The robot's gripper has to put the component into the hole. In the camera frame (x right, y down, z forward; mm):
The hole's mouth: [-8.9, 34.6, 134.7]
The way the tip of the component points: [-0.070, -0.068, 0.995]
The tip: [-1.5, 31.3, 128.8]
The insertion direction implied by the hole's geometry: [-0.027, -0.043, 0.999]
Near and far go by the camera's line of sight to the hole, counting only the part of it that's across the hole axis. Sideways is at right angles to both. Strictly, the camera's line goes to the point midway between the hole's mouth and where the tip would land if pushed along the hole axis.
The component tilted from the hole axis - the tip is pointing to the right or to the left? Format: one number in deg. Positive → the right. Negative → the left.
-3
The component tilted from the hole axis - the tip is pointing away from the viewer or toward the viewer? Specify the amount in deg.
Toward, 1°
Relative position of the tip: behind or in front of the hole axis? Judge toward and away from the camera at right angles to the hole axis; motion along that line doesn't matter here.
In front
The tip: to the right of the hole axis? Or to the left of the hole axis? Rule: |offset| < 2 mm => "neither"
Right
